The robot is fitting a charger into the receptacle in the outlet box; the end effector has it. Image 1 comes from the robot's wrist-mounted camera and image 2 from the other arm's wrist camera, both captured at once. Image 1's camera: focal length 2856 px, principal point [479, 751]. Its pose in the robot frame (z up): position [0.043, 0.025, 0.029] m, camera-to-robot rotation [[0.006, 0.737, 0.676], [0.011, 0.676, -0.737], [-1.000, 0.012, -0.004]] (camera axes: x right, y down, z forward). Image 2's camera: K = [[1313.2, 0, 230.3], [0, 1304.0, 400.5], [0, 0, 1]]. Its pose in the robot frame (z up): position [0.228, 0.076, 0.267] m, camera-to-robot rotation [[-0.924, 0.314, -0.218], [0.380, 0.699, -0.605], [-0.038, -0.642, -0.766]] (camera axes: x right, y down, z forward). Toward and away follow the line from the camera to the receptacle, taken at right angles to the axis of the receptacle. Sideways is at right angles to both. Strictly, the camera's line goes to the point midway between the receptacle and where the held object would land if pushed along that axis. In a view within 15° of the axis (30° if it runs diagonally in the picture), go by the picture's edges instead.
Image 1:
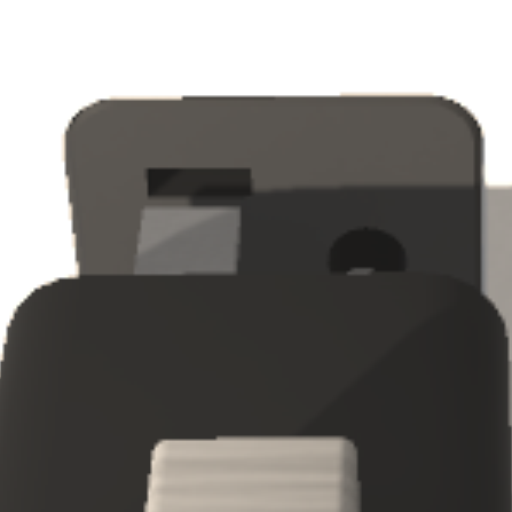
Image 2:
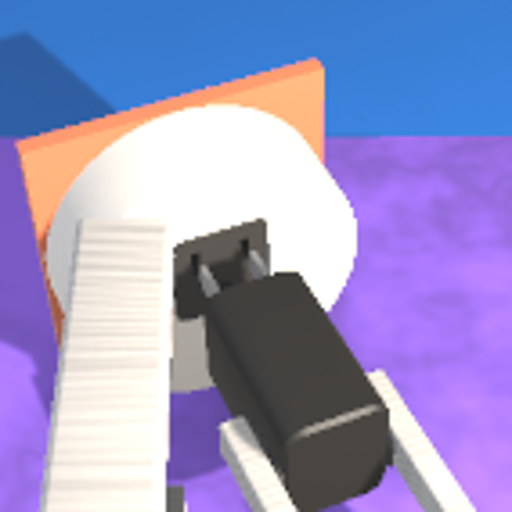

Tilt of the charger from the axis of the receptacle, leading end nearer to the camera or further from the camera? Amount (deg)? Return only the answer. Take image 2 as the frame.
0 deg
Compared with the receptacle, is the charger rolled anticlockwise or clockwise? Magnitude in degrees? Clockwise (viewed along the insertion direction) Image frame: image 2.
0 deg
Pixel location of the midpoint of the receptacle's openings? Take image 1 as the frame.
[281, 263]
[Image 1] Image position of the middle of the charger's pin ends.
[276, 295]
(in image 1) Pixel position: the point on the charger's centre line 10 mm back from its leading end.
[269, 382]
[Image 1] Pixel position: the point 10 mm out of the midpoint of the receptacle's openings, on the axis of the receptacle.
[275, 346]
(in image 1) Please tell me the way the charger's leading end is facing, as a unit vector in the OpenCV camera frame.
[-0.01, -0.68, 0.74]
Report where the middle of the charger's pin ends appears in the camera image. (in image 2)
[228, 282]
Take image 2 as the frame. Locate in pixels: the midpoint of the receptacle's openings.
[221, 271]
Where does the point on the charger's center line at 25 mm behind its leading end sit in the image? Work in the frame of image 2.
[269, 351]
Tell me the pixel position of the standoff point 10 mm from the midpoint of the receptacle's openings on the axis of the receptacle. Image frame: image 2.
[237, 298]
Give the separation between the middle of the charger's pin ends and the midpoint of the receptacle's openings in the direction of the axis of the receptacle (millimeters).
4
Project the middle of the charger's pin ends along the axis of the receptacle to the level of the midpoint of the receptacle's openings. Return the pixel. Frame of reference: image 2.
[222, 271]
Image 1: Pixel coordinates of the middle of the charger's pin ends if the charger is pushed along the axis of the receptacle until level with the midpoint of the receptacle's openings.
[278, 262]
